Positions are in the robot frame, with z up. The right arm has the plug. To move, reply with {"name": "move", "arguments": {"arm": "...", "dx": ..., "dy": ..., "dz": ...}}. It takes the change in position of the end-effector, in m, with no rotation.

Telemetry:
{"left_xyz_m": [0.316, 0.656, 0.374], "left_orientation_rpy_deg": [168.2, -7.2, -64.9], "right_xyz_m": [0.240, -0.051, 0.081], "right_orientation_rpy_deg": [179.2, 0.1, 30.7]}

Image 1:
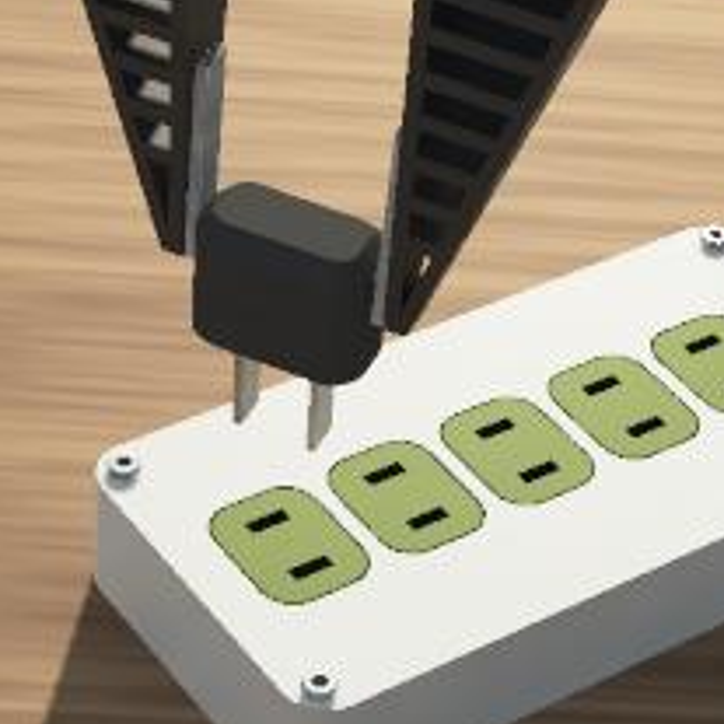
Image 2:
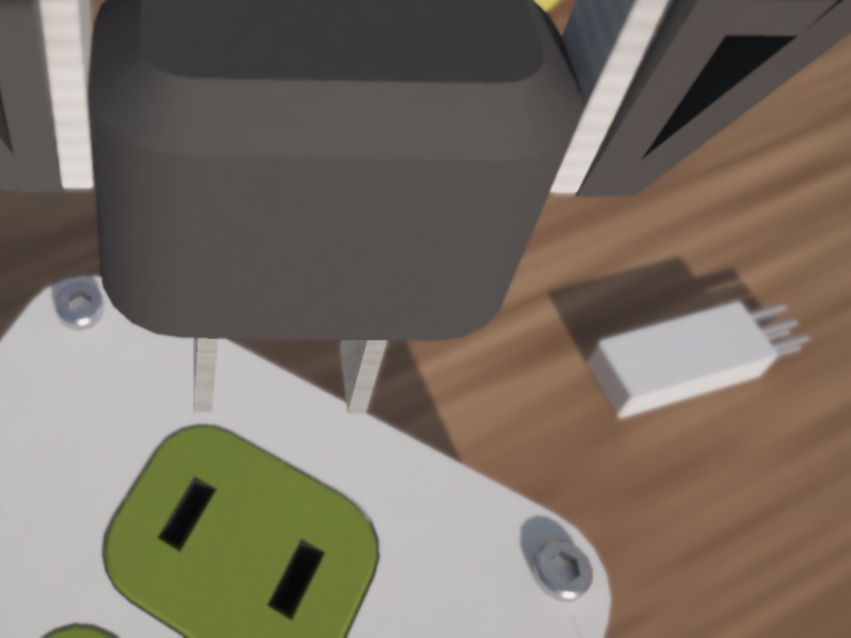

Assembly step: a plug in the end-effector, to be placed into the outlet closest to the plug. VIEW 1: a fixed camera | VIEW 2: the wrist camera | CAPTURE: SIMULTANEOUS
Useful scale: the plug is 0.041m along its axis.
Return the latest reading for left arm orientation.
[168.2, -7.2, -64.9]
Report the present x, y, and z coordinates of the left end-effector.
[0.316, 0.656, 0.374]
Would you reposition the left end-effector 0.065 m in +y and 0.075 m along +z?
{"name": "move", "arguments": {"arm": "left", "dx": 0.000, "dy": 0.065, "dz": 0.075}}
